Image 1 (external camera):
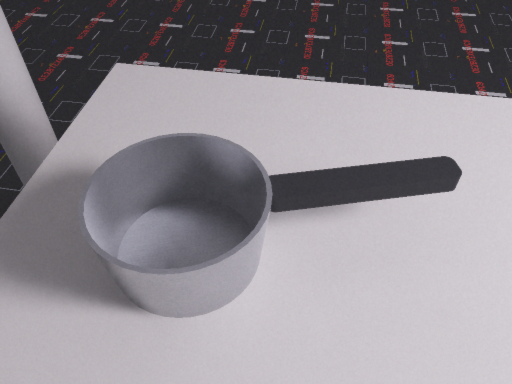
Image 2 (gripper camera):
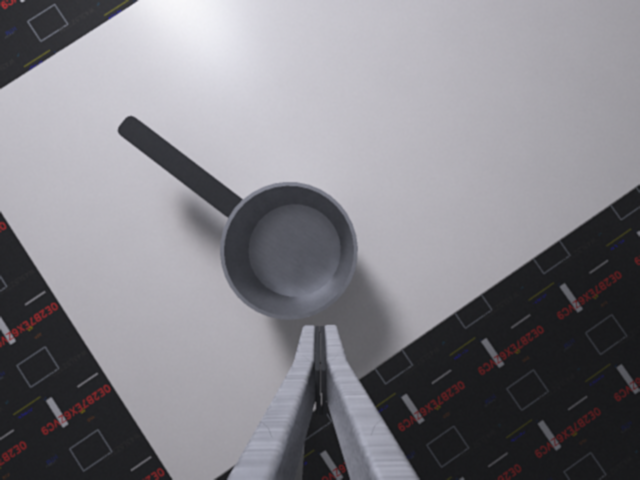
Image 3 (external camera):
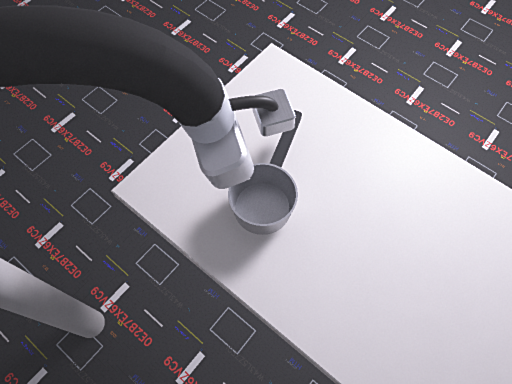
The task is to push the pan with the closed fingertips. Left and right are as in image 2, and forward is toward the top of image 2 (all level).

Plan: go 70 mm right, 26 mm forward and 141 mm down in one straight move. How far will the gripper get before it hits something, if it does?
All the way
